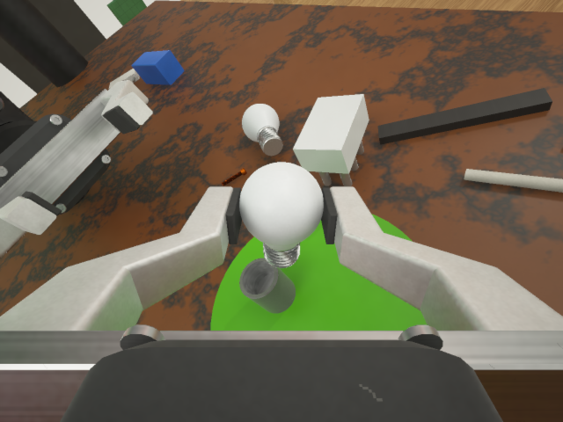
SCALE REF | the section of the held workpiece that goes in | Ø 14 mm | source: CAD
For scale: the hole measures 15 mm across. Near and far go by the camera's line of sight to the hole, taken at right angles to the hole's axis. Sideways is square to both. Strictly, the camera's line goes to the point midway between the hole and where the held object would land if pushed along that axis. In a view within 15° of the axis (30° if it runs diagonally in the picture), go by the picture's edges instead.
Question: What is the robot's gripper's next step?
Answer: Tilt the held workpiece's rear end 18 degrees down in the image and 14 degrees farther from the camera, pivoting on its leading end. Move the held workpiece 13.4 mm down in the image and 7.8 mm farther from the camera. Then slide it straight in.
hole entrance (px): [258, 277]
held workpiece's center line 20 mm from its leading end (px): [281, 223]
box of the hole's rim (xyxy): [242, 261, 274, 294]
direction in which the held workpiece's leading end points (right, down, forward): [0.00, 0.60, 0.80]
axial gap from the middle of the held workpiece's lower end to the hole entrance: 10.8 mm
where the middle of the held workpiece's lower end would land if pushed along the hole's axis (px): [291, 264]
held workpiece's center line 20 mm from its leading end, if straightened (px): [258, 227]
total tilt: 23 degrees
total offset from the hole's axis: 15.5 mm
